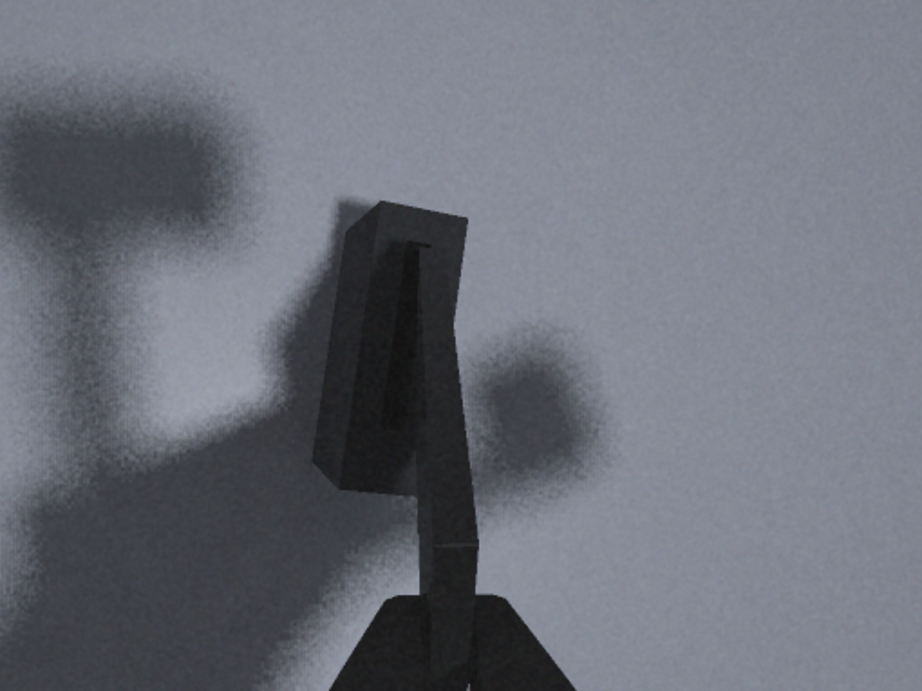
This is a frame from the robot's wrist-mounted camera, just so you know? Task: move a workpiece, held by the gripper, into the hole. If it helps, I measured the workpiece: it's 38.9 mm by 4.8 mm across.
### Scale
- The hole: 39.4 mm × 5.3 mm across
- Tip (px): [428, 338]
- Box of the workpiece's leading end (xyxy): [415, 246, 444, 418]
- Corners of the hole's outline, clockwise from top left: [407, 240], [431, 244], [404, 431], [380, 428]
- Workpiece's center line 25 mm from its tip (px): [433, 413]
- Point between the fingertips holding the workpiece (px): [444, 604]
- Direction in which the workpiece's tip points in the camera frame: [-0.05, -0.50, 0.86]
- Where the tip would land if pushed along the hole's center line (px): [415, 339]
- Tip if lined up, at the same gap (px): [418, 334]
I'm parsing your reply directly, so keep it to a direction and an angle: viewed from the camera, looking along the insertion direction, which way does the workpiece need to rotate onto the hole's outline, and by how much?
clockwise 12°
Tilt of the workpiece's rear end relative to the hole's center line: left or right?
Left
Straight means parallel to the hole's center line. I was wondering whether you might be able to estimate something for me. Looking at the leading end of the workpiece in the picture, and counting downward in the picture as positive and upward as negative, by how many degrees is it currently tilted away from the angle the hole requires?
-32°
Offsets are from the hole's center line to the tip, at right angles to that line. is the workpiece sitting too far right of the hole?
yes
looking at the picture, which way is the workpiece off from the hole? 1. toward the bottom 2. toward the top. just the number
1
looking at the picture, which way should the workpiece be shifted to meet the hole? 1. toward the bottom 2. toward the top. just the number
2
